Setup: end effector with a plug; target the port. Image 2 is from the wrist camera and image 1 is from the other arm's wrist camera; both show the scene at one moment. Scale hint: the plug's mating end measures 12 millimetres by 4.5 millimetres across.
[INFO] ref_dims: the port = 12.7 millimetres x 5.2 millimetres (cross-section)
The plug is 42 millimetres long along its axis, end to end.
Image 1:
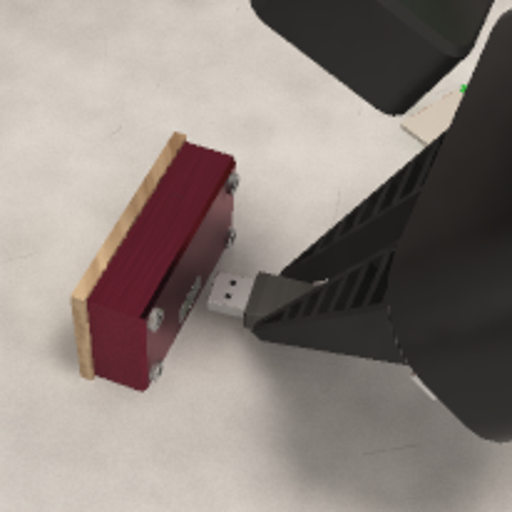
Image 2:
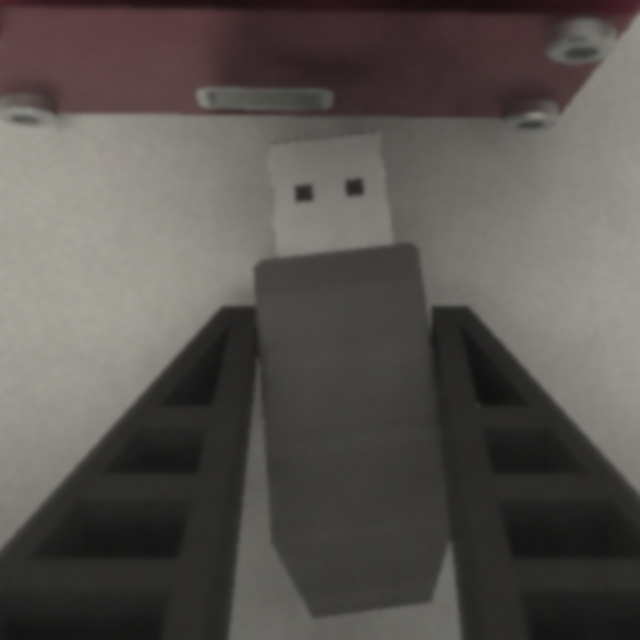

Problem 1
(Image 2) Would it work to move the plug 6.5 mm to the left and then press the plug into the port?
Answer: No. Tilt the plug's rear end 6° to the left, pivoting on its tip. Turn it 2° clockwise, as seen from its rear end. Then make that move, and slide it straight in.
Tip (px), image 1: (212, 290)
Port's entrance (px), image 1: (189, 299)
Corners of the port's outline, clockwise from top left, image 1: (198, 278), (198, 290), (181, 320), (181, 309)
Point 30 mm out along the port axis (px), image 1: (283, 330)
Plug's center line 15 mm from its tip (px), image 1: (260, 301)
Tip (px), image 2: (324, 141)
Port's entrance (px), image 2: (265, 98)
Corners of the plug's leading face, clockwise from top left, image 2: (267, 142), (379, 130), (378, 141), (270, 152)
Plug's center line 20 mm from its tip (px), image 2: (344, 340)
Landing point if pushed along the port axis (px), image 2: (324, 101)
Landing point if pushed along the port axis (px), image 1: (198, 285)
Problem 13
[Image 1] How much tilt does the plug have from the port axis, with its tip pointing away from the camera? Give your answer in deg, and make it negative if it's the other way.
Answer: -4
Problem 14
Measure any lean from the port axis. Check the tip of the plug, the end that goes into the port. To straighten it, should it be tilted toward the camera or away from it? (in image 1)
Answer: Away from it
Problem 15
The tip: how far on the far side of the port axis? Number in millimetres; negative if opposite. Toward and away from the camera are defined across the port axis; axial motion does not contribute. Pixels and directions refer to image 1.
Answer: 4.5
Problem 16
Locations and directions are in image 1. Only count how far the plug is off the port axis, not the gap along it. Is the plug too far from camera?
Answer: Yes
